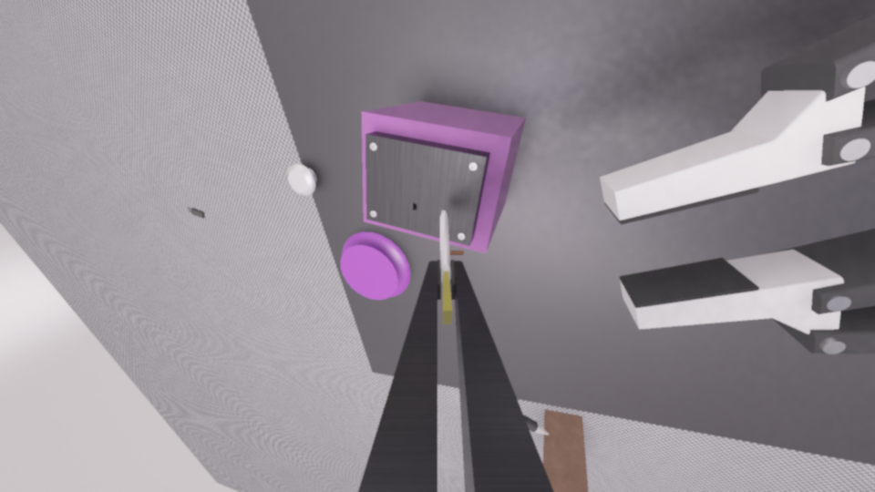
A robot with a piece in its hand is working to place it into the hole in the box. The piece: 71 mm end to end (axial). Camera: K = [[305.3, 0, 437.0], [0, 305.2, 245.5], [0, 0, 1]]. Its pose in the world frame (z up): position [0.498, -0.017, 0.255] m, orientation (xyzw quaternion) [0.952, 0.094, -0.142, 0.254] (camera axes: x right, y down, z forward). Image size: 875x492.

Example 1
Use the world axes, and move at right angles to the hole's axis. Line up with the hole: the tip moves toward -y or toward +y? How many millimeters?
-y, 5 mm
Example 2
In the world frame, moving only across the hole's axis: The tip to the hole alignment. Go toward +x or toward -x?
-x
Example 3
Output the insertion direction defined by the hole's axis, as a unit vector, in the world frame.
[0.00, 0.00, -1.00]
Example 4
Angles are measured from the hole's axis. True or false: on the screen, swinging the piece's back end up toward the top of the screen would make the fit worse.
False
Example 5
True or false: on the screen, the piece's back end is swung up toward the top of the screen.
False
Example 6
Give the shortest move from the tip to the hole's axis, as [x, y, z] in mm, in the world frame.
[-20.3, -5.4, 0.0]
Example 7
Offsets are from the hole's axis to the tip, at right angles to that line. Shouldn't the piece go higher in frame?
No
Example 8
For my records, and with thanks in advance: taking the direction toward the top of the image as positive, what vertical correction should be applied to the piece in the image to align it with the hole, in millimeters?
-3 mm
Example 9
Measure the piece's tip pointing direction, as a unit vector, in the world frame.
[-0.33, 0.07, -0.94]
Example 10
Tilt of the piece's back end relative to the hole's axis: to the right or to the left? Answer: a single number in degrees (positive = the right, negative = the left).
18.5
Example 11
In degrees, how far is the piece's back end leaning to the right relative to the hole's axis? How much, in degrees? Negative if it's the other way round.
18.5
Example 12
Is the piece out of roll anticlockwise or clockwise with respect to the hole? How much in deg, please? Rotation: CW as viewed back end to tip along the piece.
Can't tell exactly from this view: somewhere between 19.0 deg clockwise and 16.0 deg anticlockwise. A closer look or another angle would help.
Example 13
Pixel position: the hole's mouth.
[414, 206]
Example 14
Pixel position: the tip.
[443, 213]
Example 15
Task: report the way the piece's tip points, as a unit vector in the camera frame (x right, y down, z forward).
[0.00, -0.57, 0.82]
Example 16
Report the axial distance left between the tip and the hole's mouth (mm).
11 mm
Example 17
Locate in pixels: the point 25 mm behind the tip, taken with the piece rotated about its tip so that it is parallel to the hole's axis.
[427, 233]
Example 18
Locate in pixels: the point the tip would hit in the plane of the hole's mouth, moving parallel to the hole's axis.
[449, 206]
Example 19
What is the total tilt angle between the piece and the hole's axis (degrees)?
19.5 deg
